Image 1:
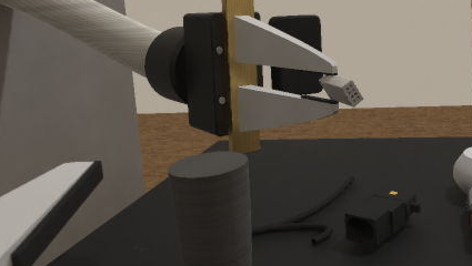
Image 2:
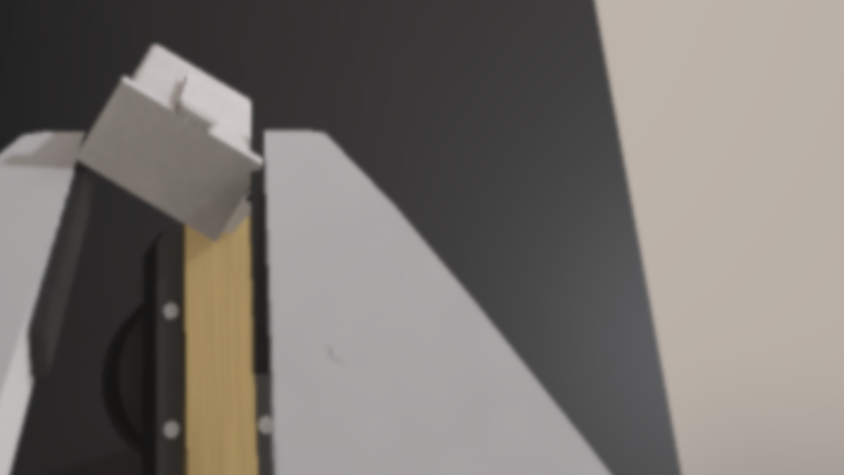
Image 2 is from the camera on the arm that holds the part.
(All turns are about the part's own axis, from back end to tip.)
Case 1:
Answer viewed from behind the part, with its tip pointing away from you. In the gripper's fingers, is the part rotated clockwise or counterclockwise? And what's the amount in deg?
Clockwise, 31°
